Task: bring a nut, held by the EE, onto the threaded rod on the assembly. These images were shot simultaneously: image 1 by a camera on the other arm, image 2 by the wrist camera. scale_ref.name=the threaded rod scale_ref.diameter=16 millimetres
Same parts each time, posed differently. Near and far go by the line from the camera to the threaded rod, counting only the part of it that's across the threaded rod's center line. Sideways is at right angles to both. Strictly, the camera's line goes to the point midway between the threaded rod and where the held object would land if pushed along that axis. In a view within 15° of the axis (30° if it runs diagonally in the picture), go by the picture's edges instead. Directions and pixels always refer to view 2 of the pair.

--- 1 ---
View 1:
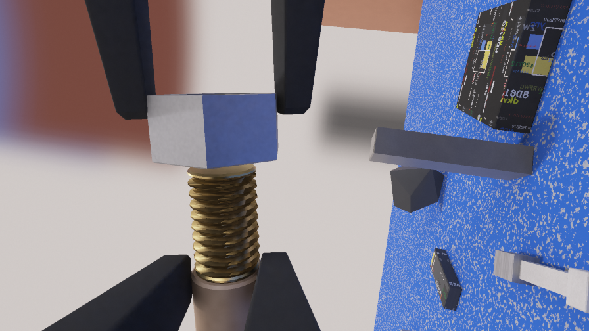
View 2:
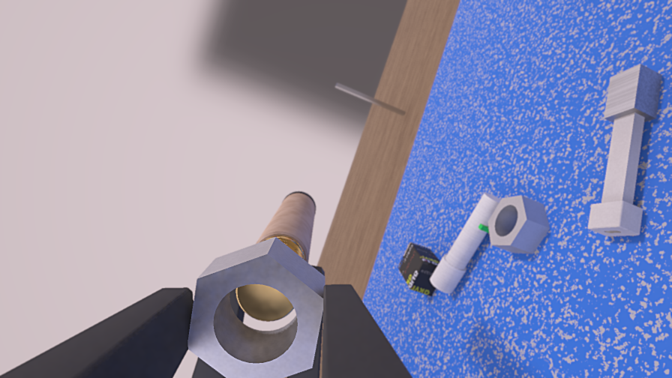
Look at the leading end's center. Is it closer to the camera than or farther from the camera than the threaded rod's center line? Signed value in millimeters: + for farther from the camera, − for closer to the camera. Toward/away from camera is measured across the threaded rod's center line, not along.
0.0

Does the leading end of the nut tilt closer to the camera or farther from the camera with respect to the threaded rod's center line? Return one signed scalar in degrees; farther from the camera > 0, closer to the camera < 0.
0
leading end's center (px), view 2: [265, 297]

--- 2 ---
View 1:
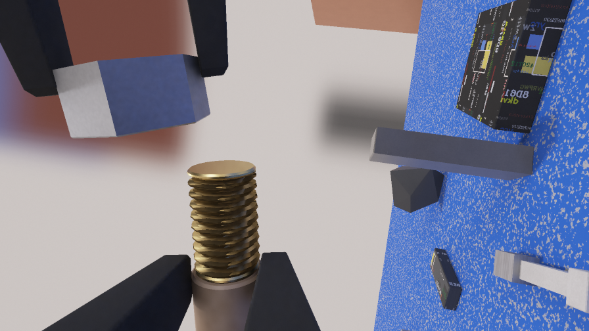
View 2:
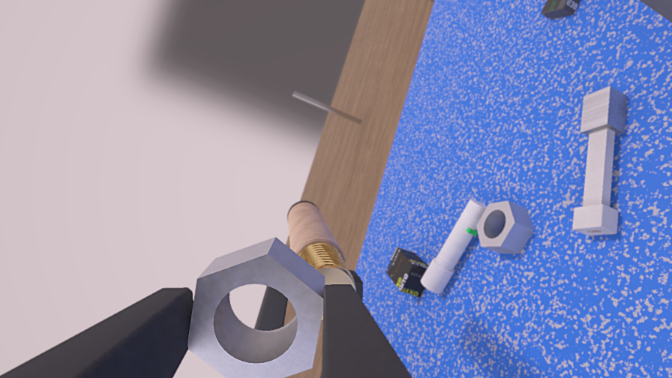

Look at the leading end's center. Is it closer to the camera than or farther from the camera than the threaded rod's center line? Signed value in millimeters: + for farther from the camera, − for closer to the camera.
-5.4

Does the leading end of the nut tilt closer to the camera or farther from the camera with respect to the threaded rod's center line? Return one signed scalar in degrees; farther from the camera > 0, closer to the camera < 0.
0
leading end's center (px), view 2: [265, 297]

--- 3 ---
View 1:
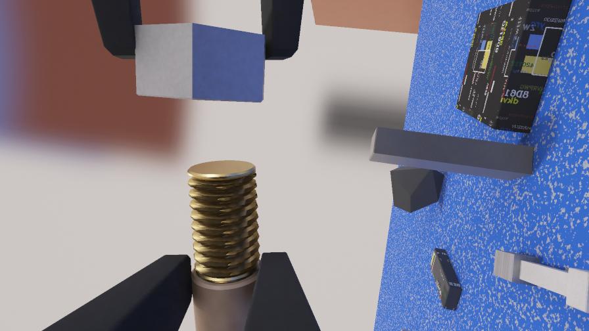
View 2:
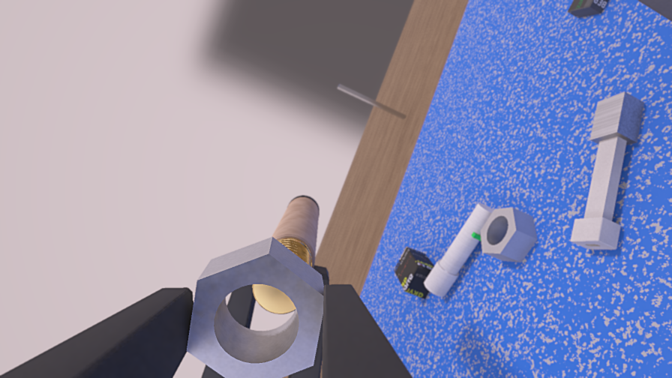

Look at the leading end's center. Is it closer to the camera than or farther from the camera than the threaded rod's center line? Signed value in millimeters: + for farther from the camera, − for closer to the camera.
-3.0
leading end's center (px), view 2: [262, 297]

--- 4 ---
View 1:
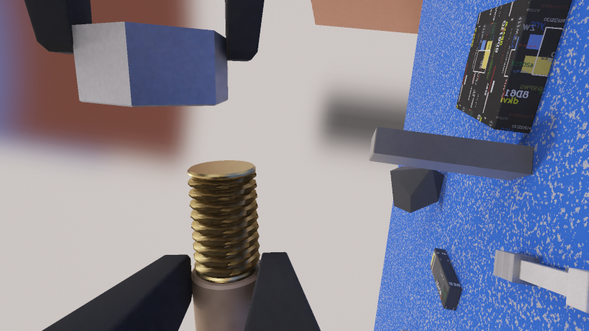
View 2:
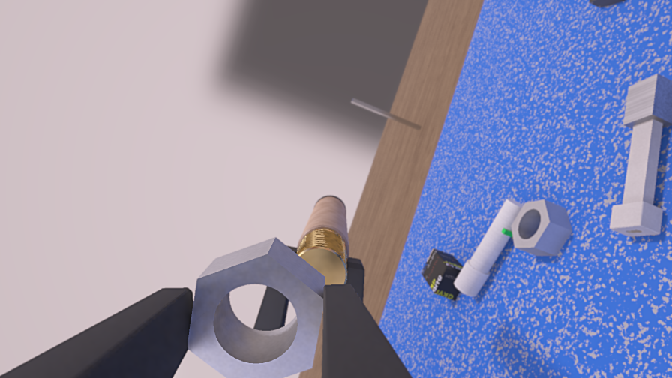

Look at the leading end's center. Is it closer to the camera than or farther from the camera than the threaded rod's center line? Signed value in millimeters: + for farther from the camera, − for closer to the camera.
4.4

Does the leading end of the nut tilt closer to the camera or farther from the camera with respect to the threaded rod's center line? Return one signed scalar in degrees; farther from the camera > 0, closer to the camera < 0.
-1
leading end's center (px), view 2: [265, 297]

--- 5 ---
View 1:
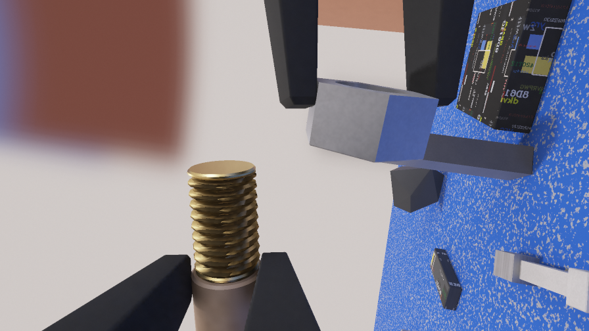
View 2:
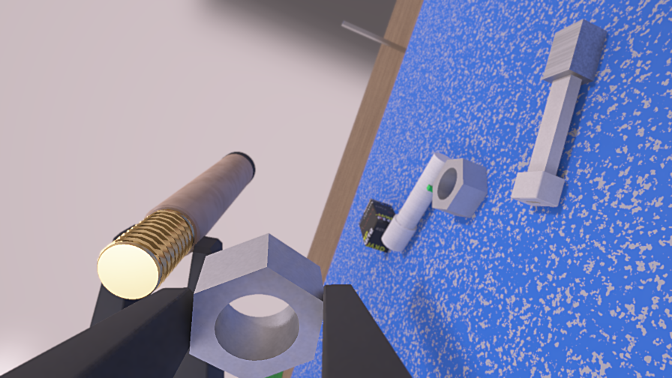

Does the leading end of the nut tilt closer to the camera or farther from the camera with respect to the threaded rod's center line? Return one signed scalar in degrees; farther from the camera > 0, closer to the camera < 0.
-1
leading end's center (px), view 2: [260, 287]

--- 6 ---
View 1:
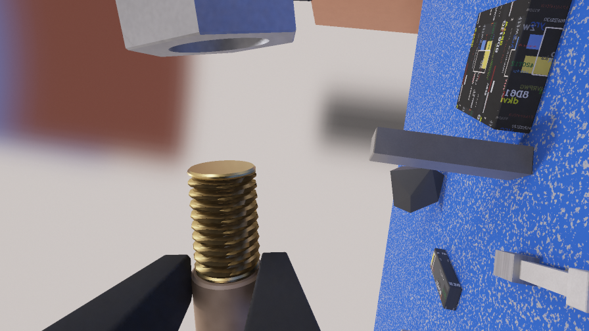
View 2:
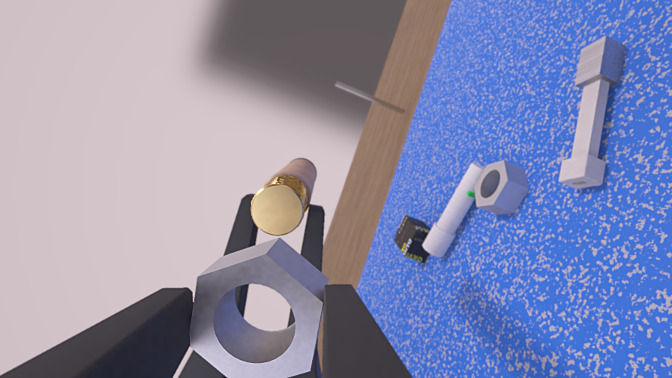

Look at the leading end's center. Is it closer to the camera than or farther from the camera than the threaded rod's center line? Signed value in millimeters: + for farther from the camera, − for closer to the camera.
14.1
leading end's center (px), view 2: [269, 297]
